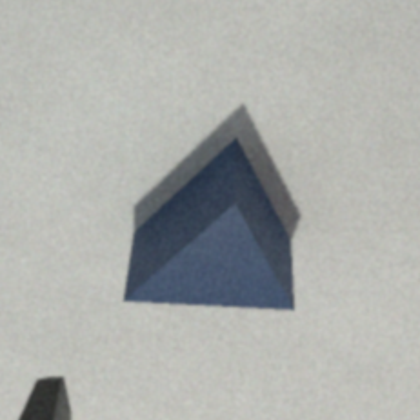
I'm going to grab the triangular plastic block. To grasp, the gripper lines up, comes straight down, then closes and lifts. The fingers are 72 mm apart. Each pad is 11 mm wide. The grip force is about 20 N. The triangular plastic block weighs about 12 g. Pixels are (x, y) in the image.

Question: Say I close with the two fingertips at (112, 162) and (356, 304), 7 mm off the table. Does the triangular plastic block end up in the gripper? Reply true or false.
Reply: true
